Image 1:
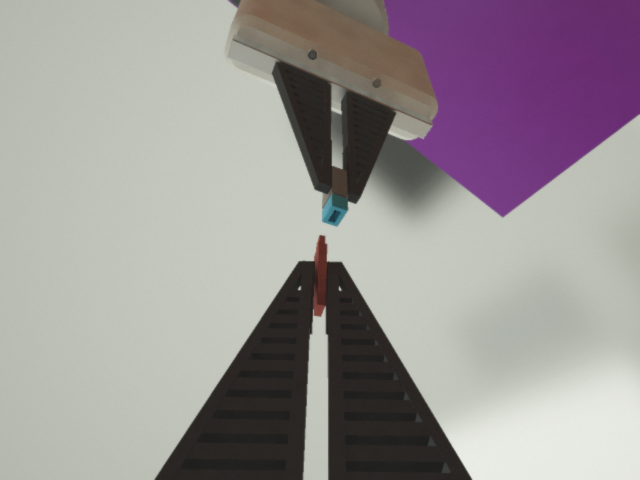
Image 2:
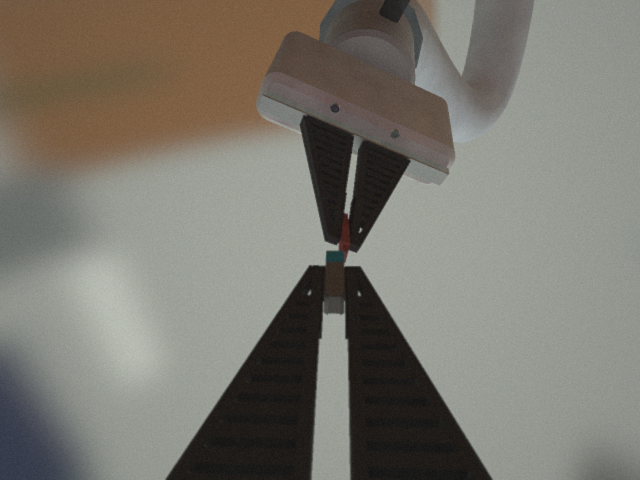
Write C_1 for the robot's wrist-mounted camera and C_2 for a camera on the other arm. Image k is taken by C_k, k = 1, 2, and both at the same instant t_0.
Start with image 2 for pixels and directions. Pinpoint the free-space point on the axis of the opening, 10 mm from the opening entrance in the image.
(335, 245)
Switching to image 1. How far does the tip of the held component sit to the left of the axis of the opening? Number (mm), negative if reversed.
5
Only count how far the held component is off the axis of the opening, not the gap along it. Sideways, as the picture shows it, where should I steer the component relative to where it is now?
Further right
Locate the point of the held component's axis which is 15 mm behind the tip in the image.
(320, 273)
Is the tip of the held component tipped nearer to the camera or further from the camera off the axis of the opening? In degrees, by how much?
0°
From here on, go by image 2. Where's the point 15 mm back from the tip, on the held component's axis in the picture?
(343, 236)
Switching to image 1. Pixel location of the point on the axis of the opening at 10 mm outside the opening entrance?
(335, 236)
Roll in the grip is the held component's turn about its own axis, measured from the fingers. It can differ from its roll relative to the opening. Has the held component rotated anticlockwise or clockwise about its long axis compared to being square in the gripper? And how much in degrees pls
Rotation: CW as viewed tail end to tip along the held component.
11° clockwise
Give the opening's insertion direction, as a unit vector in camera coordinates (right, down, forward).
[0.00, -0.73, 0.68]
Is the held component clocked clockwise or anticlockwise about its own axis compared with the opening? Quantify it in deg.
11° anticlockwise
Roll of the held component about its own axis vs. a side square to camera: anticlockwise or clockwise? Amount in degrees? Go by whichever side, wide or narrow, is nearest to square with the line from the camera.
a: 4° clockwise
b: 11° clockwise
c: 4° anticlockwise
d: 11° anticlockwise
b
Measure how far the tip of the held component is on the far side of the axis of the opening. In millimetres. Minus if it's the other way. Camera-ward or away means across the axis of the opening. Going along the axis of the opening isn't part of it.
3
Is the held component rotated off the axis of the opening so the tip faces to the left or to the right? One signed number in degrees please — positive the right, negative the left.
0
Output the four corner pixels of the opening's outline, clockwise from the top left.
(334, 210), (341, 212), (334, 222), (328, 220)
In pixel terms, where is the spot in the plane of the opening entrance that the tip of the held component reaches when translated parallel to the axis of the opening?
(321, 221)
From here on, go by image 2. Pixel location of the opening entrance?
(335, 261)
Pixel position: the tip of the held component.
(344, 257)
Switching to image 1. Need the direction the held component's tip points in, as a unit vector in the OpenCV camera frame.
[0.00, -0.73, 0.68]
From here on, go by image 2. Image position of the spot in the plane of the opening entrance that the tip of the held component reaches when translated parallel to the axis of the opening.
(344, 271)
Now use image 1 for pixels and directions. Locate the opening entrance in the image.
(334, 216)
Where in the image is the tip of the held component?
(320, 240)
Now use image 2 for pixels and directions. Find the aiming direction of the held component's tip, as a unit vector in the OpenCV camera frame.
[-0.02, 0.54, -0.84]
